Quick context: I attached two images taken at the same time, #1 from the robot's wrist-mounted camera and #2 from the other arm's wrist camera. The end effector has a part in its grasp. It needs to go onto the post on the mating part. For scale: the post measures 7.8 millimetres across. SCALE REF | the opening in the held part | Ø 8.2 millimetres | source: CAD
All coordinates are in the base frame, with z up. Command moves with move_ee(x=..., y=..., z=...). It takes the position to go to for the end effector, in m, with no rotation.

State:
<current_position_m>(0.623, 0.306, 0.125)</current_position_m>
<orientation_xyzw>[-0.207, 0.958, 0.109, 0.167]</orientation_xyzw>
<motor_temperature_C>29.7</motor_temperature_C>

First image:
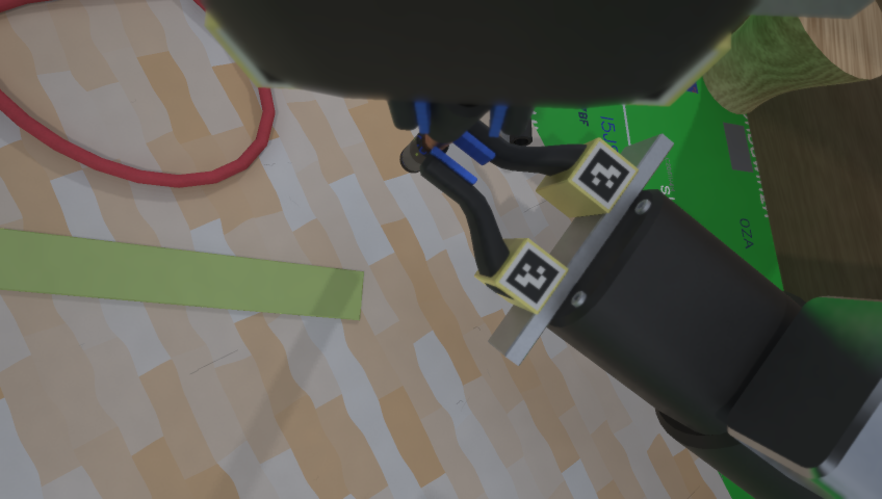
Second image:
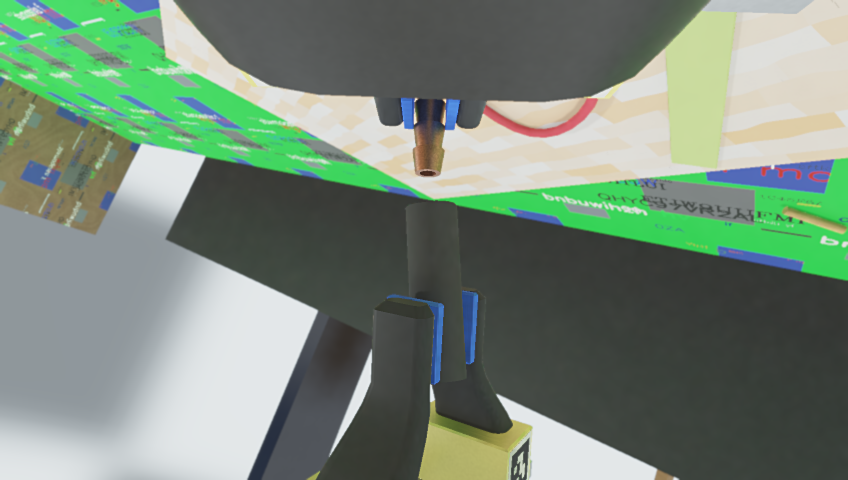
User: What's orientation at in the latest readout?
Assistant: [-0.207, 0.958, 0.109, 0.167]
